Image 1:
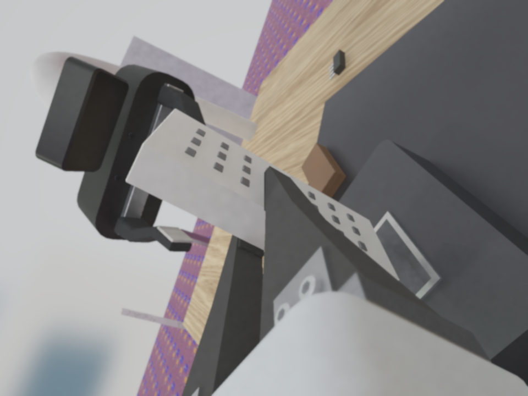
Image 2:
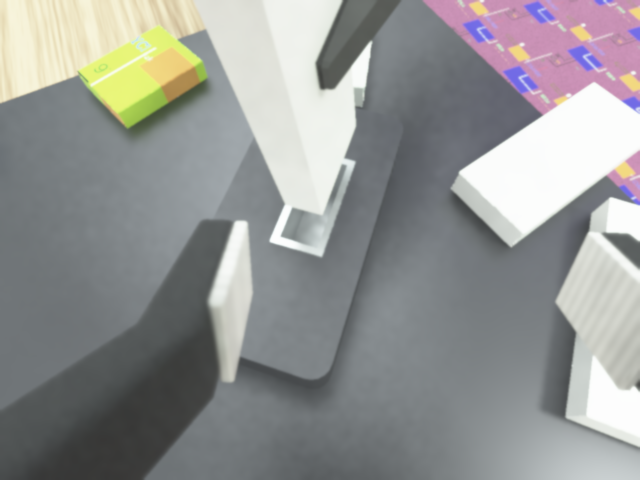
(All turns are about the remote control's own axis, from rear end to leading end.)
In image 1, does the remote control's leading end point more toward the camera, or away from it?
away

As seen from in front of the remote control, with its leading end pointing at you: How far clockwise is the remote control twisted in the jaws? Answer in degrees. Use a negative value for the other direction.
0
